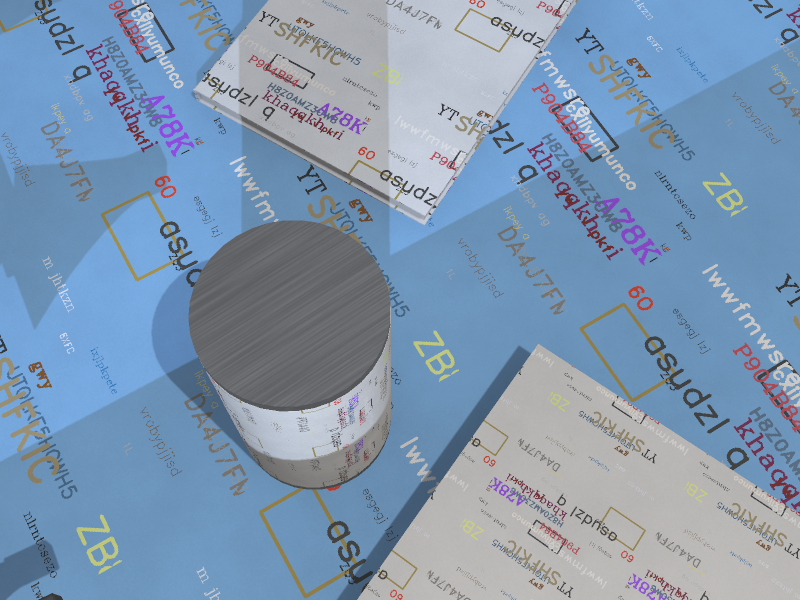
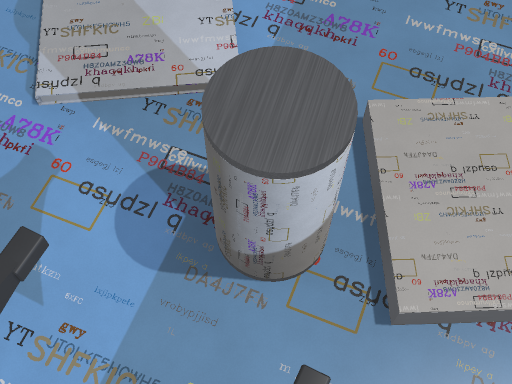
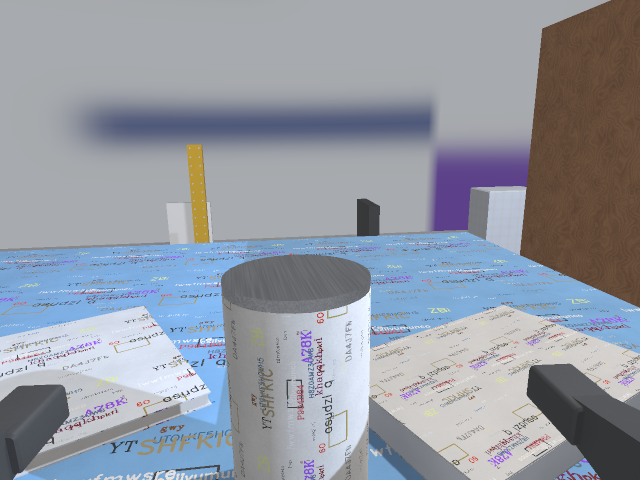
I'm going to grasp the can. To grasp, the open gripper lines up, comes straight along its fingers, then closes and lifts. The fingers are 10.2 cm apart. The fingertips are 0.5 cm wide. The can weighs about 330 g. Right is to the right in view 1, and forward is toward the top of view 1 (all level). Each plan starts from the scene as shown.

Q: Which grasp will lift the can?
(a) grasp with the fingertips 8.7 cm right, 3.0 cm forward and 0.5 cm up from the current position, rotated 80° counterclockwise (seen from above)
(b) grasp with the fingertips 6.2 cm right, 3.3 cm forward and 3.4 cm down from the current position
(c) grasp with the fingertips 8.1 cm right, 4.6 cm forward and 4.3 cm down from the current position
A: (c)

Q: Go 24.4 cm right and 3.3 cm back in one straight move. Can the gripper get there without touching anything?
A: No

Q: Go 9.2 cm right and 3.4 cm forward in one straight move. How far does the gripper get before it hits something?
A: All the way

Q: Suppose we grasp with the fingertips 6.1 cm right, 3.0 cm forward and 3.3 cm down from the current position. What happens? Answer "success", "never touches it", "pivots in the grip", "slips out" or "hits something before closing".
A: slips out

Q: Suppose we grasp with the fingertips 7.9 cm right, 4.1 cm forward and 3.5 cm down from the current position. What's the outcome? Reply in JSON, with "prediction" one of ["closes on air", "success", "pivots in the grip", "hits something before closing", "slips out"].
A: {"prediction": "success"}

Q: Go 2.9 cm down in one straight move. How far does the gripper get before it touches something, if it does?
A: All the way
